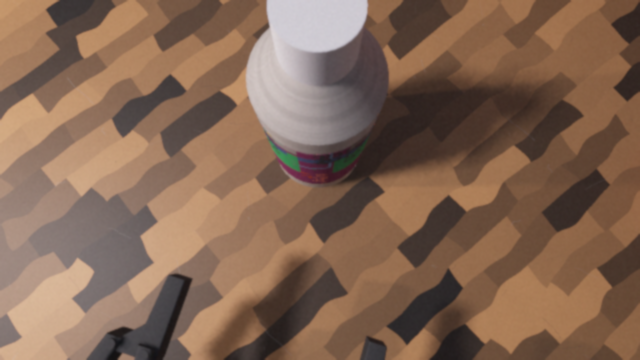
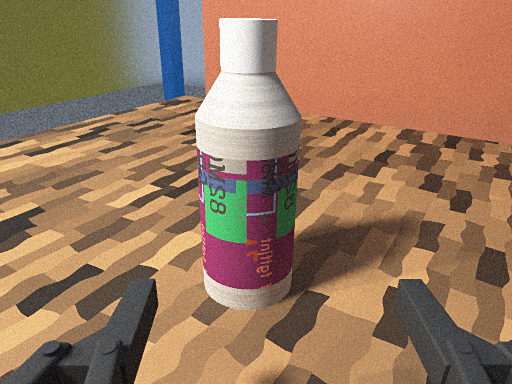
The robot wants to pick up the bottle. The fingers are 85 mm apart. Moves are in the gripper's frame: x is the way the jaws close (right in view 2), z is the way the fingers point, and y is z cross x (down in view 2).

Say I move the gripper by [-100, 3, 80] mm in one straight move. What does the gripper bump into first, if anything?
Nothing

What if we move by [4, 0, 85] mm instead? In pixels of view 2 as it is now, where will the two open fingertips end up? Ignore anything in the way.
[197, 190] and [350, 191]

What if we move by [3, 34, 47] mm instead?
[190, 284] and [359, 285]

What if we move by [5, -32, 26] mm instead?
[178, 180] and [400, 181]

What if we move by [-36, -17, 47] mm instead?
[95, 191] and [286, 192]
